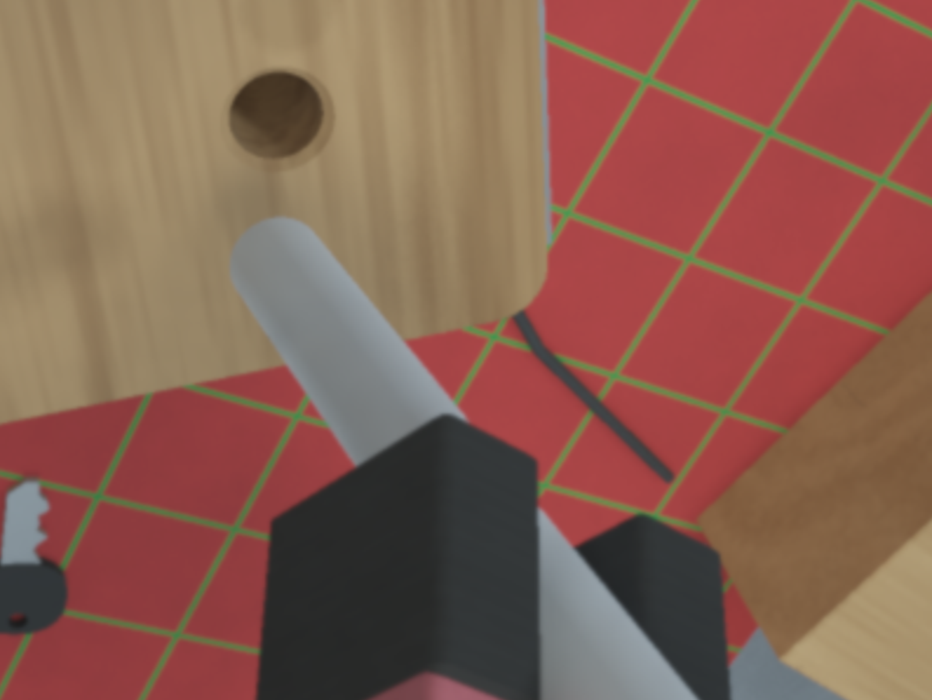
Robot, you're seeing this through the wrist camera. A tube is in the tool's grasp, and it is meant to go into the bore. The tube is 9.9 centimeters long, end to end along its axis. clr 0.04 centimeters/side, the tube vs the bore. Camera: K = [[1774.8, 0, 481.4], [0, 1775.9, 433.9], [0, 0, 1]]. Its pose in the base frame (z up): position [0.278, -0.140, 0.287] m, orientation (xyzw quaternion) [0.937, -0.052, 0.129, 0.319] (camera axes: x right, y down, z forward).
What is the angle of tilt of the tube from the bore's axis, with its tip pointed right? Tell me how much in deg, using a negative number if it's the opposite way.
-8
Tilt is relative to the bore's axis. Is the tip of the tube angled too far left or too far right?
Too far left
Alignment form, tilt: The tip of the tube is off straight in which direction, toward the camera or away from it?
The tip is off straight by 6° away from the camera.
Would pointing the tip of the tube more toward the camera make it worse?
No
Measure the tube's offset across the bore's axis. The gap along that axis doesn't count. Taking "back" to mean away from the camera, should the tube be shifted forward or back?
forward
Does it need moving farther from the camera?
No.
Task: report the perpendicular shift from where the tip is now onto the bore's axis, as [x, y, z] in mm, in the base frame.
[3.8, 2.8, 0.0]
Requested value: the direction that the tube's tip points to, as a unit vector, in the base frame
[-0.11, -0.13, -0.99]
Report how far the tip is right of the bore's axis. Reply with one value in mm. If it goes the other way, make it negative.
-4.3
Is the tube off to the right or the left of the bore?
It's off to the left.
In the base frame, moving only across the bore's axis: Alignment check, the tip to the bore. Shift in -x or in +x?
+x
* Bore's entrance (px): (278, 120)
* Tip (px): (276, 262)
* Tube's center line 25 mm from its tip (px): (381, 404)
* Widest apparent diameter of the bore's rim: 96 px
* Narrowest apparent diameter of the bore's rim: 86 px
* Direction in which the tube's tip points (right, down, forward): [-0.38, -0.46, 0.81]
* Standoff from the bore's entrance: 17.9 mm
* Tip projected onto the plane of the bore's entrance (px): (237, 155)
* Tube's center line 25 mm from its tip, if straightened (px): (345, 452)
